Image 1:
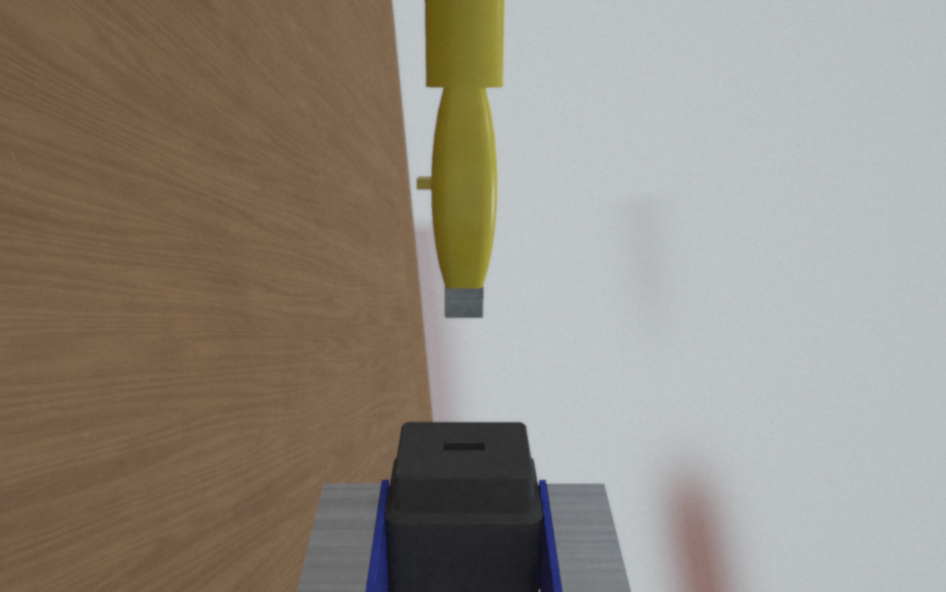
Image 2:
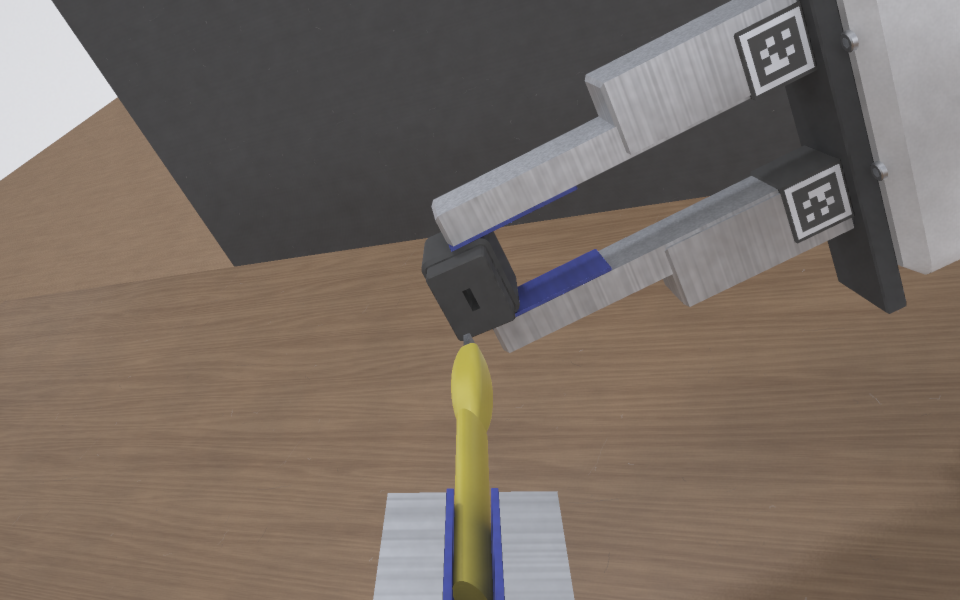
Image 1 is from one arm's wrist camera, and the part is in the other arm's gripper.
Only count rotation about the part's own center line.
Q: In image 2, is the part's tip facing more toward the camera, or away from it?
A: Away
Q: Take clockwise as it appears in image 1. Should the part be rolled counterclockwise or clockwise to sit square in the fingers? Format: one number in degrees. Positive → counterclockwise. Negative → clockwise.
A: -25
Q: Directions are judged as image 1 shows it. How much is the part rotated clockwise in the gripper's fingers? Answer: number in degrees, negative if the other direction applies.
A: -25
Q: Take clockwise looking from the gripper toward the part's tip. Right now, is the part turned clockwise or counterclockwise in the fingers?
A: Counterclockwise
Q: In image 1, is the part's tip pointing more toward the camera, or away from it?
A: Away
